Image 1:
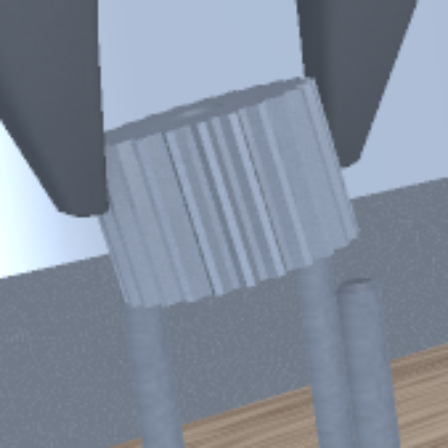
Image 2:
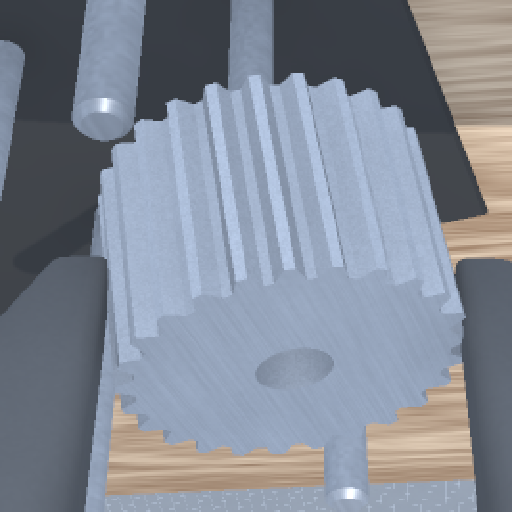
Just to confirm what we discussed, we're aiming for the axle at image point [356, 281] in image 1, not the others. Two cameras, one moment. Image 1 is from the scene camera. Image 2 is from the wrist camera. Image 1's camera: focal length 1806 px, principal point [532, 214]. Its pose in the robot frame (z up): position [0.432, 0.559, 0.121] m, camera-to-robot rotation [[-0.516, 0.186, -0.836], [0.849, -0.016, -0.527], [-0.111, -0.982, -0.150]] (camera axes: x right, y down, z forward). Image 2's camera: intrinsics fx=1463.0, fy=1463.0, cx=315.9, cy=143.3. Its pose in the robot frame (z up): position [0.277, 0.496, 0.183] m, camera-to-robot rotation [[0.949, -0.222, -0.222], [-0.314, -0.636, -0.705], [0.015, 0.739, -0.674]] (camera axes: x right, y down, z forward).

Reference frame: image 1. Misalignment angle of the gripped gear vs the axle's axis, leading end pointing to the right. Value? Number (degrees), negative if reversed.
9.1
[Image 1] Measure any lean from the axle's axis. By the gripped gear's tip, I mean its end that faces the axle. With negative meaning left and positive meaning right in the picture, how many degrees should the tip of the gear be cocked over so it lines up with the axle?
-9.1°
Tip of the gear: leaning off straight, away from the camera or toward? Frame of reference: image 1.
Away
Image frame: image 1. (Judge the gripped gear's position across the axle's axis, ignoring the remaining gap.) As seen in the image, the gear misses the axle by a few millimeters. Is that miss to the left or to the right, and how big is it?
To the left, 16 mm
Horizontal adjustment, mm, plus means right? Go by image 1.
16 mm
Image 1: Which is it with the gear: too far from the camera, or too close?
Too close to the camera, 7 mm.
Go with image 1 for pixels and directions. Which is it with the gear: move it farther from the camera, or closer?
Move it farther from the camera, 7 mm.
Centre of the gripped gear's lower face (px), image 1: [243, 265]
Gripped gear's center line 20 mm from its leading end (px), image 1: [202, 134]
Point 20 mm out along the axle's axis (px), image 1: [340, 150]
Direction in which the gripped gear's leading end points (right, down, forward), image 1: [0.26, 0.95, 0.19]
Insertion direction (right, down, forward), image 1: [0.11, 0.98, 0.15]
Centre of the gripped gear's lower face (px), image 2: [261, 182]
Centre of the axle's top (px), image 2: [102, 126]
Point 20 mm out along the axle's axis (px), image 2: [85, 272]
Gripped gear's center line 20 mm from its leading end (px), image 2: [289, 340]
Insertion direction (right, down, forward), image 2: [-0.02, -0.74, 0.67]
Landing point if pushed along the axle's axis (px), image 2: [262, 142]
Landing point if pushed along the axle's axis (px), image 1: [248, 304]
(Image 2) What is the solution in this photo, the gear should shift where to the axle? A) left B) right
A
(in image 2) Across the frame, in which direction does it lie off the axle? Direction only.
right
